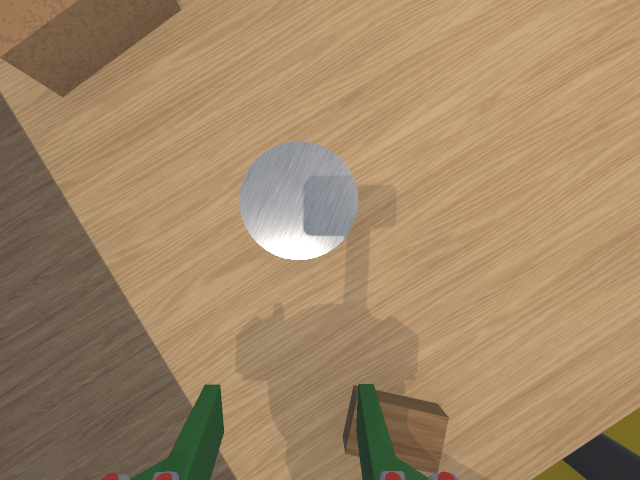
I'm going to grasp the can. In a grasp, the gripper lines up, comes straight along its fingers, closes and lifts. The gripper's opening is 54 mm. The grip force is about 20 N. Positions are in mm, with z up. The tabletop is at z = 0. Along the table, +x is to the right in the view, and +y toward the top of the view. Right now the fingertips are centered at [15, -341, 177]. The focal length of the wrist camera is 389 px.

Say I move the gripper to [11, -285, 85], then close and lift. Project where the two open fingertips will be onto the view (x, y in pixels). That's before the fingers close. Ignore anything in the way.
[251, 265] and [334, 265]

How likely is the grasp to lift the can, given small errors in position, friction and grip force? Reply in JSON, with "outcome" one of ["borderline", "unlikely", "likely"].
{"outcome": "unlikely"}

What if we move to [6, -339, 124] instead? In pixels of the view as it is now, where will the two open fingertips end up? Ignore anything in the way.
[228, 366] and [329, 366]

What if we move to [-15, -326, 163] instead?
[162, 362] and [285, 362]

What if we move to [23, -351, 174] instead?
[243, 429] and [375, 429]

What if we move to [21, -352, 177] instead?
[238, 436] and [373, 435]

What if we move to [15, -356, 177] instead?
[221, 446] and [357, 445]

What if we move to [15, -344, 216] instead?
[193, 467] and [371, 466]
